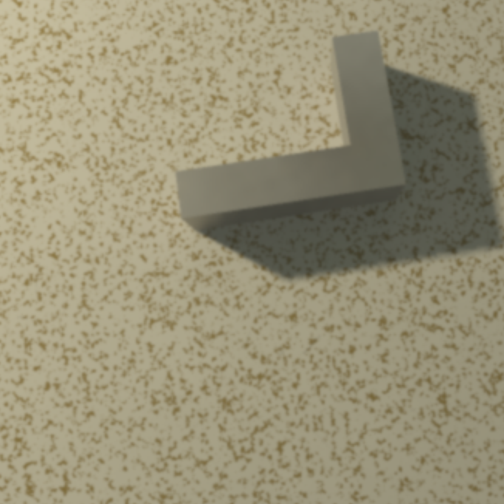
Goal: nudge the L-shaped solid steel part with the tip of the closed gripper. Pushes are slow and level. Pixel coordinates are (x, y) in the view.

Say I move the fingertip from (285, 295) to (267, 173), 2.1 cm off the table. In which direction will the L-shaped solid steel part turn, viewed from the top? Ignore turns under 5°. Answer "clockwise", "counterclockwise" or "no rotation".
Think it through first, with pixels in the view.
In the view, it goes mostly up.
The center of mass is at (315, 156).
The push's line passes left of the center of mass.
Pushing up, left of the center of mass, turns it clockwise.
Answer: clockwise
